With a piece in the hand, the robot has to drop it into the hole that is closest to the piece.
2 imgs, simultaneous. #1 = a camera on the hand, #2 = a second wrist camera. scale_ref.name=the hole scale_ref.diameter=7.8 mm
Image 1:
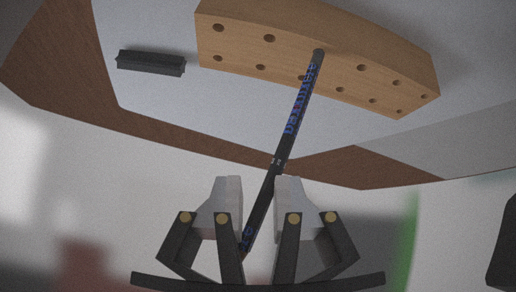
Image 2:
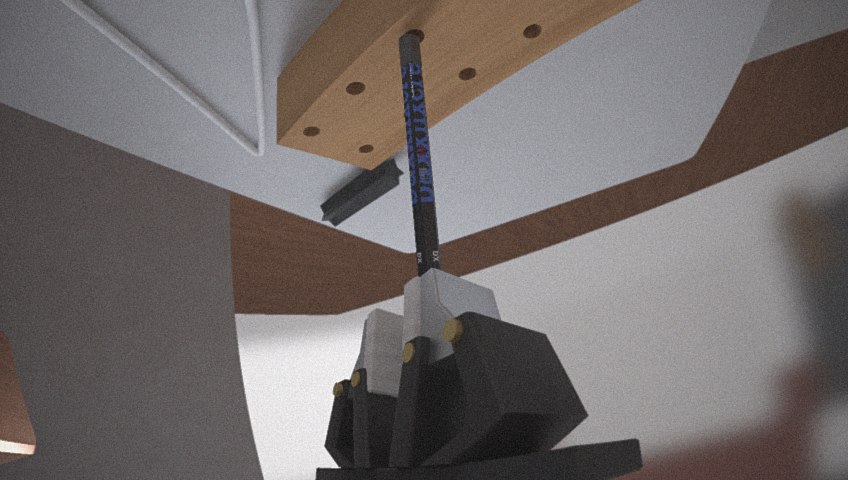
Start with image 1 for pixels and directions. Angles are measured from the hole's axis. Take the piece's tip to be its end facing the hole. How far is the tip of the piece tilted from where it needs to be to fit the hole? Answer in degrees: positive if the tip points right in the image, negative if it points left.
+12°

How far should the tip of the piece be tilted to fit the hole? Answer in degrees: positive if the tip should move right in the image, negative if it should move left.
-12°

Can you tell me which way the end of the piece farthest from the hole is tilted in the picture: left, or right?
Left

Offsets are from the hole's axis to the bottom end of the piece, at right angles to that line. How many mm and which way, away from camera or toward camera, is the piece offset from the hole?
3 mm toward the camera.
